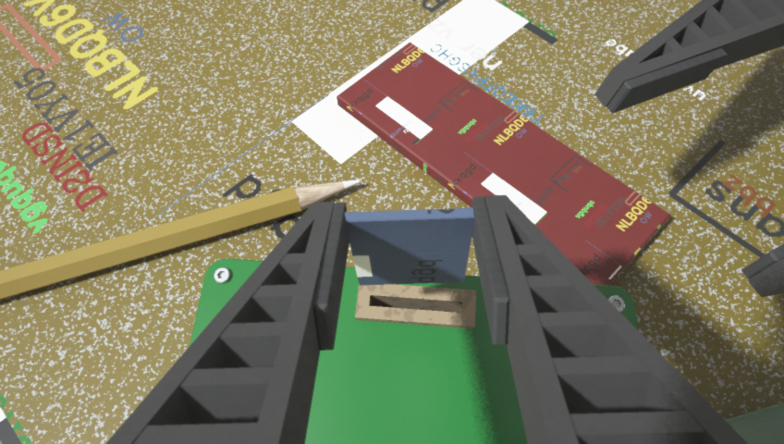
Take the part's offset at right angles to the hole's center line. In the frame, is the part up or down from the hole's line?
It's down from the line in the frame.
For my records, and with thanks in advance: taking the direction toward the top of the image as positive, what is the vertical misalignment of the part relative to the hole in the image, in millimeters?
-0.7 mm
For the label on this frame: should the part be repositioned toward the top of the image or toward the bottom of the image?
Top
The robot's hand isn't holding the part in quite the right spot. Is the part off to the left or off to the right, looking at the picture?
It's off to the left.
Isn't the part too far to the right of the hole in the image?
No
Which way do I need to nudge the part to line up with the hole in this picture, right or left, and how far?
Right, 0.7 mm
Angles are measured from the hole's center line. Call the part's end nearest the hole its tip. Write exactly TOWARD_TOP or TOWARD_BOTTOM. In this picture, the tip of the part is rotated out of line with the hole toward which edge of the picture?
TOWARD_BOTTOM
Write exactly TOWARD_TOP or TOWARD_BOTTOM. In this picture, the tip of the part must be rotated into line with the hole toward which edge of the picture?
TOWARD_TOP
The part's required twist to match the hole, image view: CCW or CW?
CW
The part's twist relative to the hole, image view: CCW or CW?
CCW
